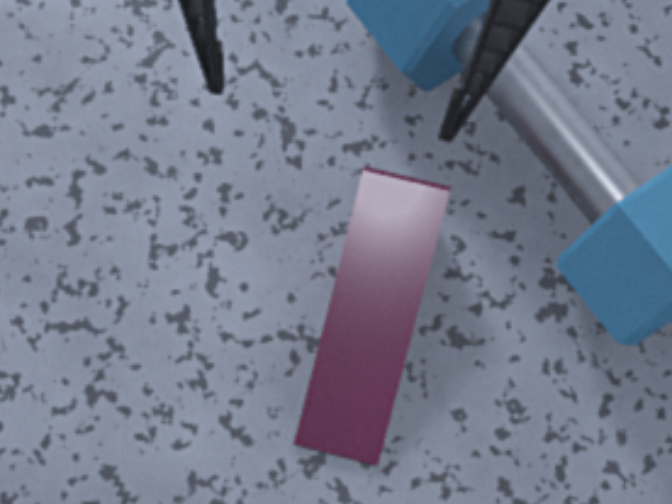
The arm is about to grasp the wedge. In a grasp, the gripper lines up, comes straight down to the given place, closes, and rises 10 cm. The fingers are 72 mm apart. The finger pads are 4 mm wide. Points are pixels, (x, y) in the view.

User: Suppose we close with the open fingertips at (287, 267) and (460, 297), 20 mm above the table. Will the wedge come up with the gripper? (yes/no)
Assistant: yes
